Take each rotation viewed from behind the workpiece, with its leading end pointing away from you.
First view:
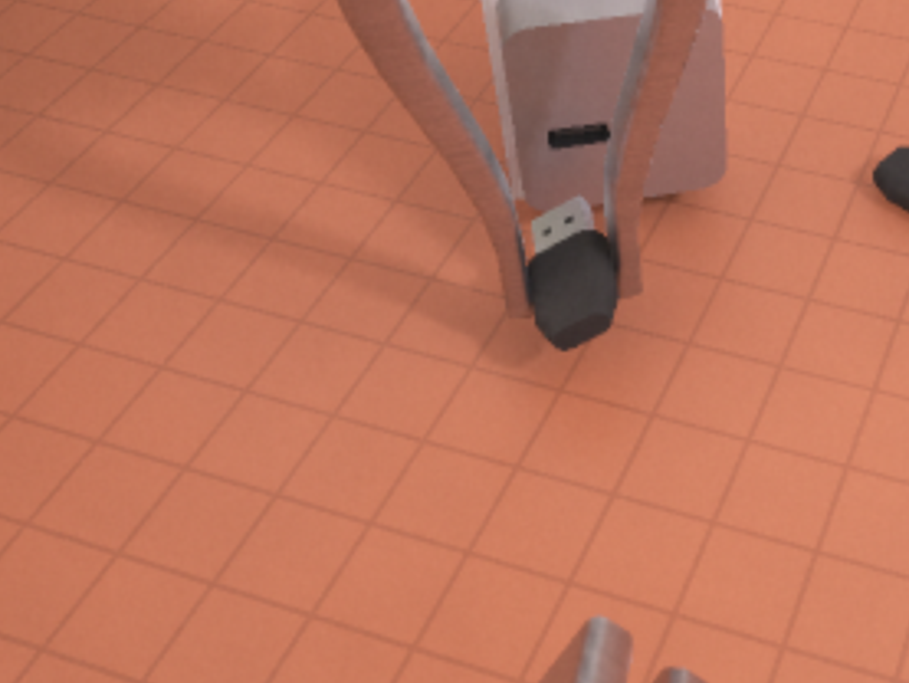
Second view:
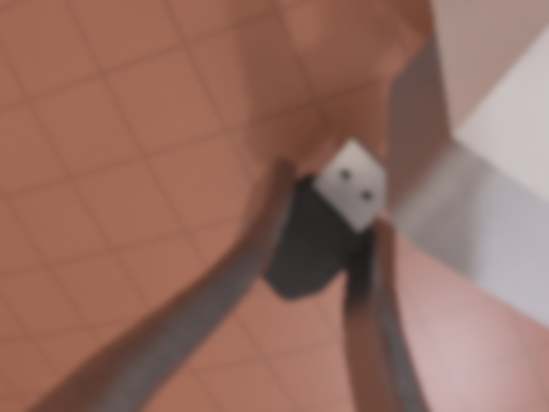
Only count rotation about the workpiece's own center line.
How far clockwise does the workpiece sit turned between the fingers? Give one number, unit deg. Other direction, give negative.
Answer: -26
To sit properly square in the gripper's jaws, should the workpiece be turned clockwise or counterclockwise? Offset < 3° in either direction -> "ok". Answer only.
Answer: Clockwise
